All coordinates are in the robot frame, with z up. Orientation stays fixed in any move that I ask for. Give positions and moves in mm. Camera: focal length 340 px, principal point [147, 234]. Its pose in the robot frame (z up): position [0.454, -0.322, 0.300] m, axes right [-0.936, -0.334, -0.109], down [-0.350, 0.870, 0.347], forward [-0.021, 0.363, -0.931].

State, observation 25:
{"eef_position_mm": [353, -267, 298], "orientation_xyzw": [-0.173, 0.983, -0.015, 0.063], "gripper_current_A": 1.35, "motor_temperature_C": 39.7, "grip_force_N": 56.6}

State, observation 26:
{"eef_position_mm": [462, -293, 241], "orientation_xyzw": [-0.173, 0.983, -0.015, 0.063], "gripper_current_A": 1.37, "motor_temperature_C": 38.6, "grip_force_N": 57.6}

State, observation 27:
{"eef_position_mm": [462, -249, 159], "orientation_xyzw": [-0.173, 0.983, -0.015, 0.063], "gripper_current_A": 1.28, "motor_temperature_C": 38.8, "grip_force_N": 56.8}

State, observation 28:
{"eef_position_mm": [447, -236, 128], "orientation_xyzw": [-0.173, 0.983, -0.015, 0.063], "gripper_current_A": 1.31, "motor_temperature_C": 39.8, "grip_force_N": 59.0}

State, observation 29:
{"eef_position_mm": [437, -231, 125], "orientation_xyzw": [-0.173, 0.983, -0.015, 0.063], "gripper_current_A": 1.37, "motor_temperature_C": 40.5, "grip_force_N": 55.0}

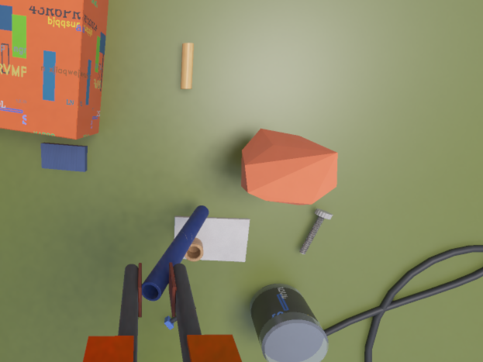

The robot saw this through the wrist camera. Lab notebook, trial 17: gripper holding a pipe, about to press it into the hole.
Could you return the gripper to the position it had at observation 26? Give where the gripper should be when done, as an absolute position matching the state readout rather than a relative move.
[462, -293, 241]
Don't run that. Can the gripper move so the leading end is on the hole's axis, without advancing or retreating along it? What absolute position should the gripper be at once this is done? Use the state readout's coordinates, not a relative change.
[427, -190, 125]
